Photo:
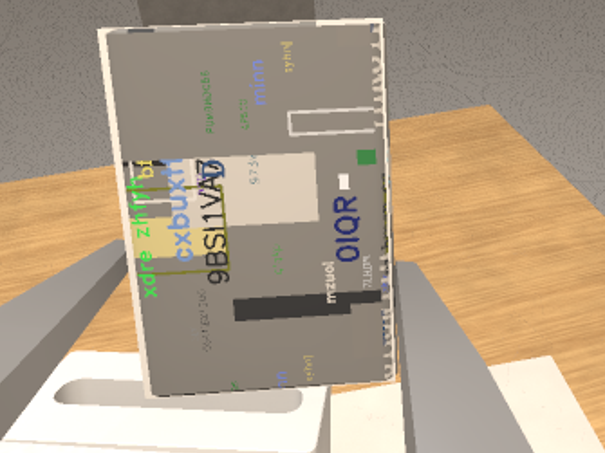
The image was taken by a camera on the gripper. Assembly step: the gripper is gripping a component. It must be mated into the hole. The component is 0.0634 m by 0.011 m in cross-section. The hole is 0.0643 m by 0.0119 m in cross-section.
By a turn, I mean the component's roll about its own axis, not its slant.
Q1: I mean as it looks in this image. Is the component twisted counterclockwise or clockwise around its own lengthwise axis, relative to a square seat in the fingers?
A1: Counterclockwise

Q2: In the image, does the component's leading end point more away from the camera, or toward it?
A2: Away

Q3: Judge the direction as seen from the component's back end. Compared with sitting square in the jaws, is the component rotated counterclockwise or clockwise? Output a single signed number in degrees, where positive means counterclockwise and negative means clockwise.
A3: 3
